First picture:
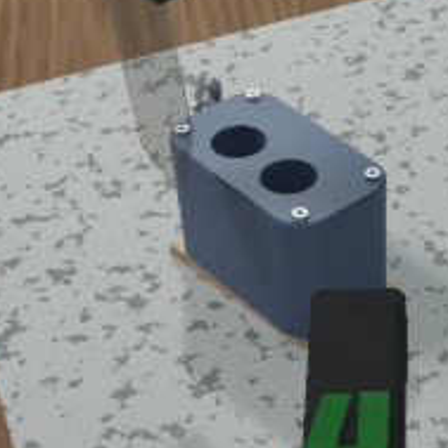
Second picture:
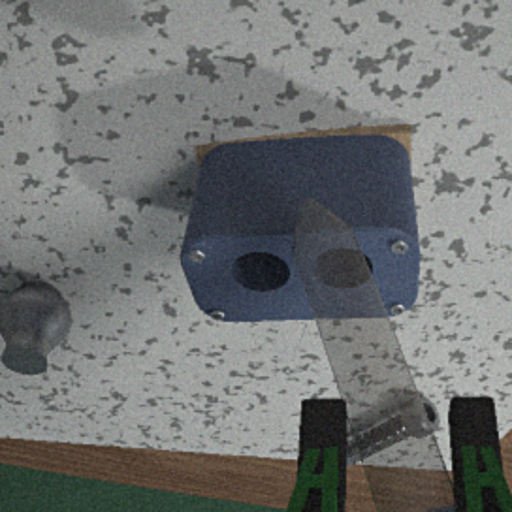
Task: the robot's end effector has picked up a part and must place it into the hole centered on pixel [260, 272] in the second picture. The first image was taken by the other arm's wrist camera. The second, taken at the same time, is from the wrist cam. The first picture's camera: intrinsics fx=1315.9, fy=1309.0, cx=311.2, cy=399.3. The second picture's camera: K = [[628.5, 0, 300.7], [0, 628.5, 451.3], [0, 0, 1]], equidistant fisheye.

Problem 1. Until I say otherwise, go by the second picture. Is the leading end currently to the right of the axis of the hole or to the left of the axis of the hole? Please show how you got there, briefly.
Leading end at (307, 204), hole at (260, 272)
Gap along the axis ≈ 2.4 mm
Pushed straight in, it lands at (308, 197)
Its miss has a component of 40.8 px to the right
Scale that way ≈ 4.18 px/mm
Offset = 40.8 / 4.18 = 9.8 mm
Answer: right

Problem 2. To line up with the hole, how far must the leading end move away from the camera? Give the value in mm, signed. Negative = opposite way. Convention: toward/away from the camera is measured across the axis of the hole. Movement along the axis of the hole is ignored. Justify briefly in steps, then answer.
The second picture: leading end at (307, 204), hole at (260, 272)
The first picture: leading end at (176, 183), hole at (288, 176)
Let g be the gap along the axis, d the offset away from the second picture's camera, and s the offset to the right in the second picture
s ≈ 9.7 mm
In the second picture it looks -16.5 mm out along the axis: 0.75 g + 0.67 d - 0.03 s = -16.5
In the first picture it looks -28.6 mm across the axis (right is positive): 0.9 d - 0.44 s = -28.6
Solving: g = 2.5 mm, d = -27.0 mm
Answer: +27.0

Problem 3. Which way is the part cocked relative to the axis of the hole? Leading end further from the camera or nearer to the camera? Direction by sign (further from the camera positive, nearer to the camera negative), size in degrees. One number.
-2
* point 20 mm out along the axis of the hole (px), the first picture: (284, 111)
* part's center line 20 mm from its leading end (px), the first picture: (160, 107)
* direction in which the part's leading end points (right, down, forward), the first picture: [0.15, 0.86, 0.49]
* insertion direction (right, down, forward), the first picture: [0.04, 0.69, 0.72]
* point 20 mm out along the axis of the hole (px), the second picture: (253, 334)
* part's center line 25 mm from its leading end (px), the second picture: (340, 289)
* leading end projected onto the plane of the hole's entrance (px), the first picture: (177, 190)
